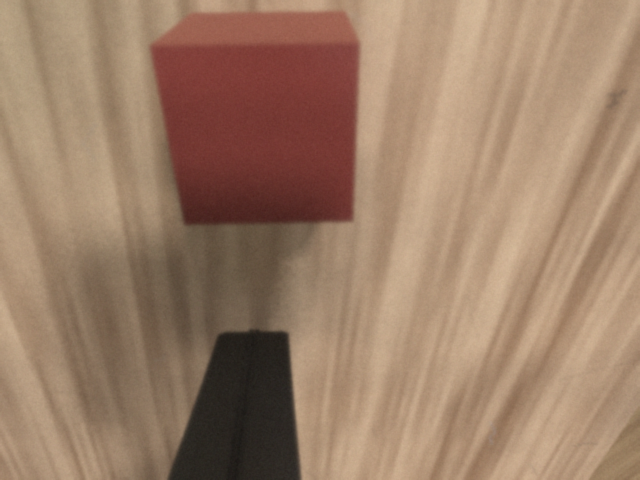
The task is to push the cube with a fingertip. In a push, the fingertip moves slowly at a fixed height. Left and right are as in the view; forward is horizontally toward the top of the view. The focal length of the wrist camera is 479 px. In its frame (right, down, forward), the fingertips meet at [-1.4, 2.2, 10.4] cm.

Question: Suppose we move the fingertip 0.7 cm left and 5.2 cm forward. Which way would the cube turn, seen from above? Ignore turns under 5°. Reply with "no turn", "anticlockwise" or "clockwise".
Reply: clockwise

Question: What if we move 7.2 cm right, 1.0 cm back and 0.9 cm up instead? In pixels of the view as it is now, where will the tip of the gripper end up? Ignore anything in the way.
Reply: [588, 401]

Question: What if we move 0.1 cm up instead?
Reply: [255, 347]
